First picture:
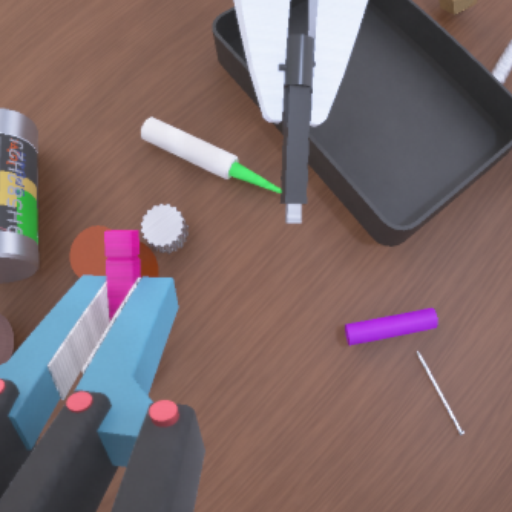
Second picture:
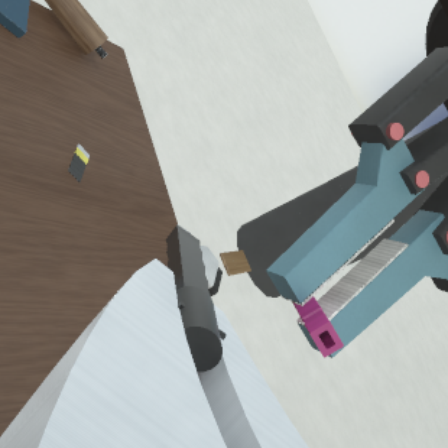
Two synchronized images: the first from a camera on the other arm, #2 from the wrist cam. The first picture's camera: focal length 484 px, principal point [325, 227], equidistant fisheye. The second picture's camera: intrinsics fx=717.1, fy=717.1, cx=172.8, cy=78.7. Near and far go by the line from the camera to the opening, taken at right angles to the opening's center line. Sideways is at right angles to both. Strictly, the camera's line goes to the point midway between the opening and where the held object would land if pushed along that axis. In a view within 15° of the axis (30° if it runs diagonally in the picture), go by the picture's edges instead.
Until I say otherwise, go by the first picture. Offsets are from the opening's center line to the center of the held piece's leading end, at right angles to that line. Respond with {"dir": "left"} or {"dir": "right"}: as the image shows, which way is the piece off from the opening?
{"dir": "right"}
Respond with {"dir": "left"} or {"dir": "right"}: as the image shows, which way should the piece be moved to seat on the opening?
{"dir": "left"}
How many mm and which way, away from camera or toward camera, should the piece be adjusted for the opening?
4.7 mm toward the camera.
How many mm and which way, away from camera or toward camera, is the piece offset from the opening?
4.7 mm away from the camera.
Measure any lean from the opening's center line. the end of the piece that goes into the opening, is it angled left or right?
left
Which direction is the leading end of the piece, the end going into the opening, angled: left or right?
left
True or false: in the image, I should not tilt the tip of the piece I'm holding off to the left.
True
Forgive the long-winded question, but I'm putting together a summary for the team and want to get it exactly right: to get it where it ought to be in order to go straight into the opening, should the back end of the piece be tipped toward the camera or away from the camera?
Toward
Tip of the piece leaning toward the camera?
Yes
